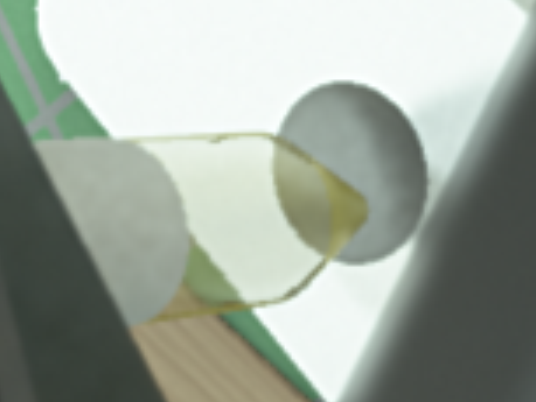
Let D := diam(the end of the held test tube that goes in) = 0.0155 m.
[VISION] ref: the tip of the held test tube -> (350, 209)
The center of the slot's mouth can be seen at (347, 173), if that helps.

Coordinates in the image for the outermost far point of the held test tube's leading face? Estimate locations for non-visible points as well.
(333, 212)
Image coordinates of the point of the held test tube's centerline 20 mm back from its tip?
(213, 222)
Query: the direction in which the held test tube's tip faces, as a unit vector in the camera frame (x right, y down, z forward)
[0.77, -0.02, 0.64]
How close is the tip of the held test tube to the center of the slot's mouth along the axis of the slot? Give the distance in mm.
1.3 mm
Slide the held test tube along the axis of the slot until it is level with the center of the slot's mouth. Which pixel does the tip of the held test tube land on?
(359, 207)
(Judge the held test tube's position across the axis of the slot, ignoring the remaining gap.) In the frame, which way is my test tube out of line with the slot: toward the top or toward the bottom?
bottom
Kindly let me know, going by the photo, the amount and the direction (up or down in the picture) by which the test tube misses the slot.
Down, 3.4 mm
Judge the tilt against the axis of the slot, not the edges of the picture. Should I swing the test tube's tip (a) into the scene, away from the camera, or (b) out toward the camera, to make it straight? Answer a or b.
b
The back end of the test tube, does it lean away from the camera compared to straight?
No
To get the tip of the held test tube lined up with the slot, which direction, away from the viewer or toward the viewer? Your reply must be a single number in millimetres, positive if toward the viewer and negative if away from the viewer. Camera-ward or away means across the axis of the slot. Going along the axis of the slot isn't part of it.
-0.6
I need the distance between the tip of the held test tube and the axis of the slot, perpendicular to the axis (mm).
3.4
